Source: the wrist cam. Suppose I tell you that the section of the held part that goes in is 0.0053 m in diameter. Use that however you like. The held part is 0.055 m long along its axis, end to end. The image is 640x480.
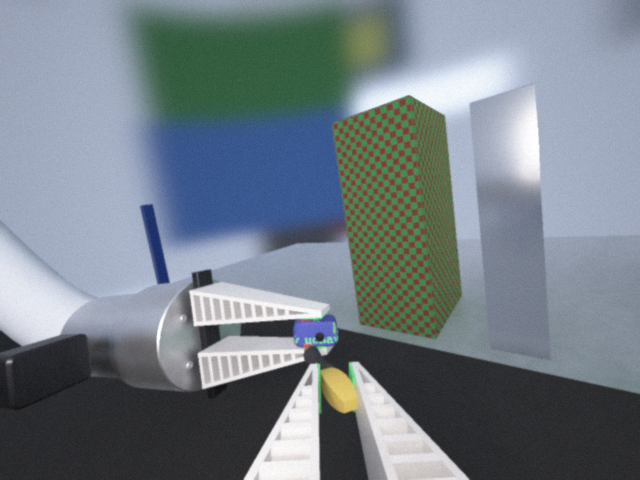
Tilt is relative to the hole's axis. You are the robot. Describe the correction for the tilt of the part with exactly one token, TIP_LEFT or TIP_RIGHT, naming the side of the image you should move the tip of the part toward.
TIP_RIGHT
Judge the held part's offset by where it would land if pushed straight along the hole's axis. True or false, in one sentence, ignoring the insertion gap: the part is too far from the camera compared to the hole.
True, it is too far from the camera.
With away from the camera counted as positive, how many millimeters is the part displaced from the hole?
6.9 mm
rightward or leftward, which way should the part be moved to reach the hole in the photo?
rightward
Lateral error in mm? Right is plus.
-7.4 mm
